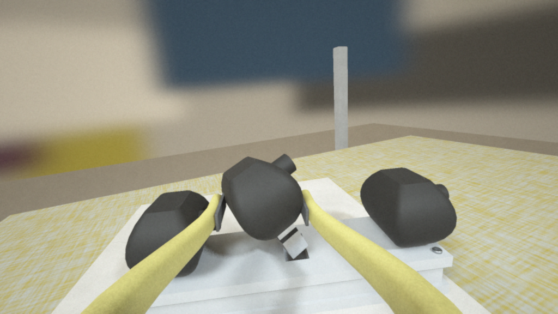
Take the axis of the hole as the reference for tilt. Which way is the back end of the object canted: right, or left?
It's canted left.

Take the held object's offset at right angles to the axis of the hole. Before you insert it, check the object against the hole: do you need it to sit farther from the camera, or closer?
Farther

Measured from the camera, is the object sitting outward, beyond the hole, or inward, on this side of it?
Inward

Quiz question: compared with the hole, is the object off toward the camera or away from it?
Toward it

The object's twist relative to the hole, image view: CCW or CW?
CCW

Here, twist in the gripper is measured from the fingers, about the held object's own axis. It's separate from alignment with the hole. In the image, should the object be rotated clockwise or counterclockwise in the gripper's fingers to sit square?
clockwise

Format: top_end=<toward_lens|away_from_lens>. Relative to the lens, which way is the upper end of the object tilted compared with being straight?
top_end=toward_lens

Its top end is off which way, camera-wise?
Toward the camera.

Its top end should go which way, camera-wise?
Away from the camera.
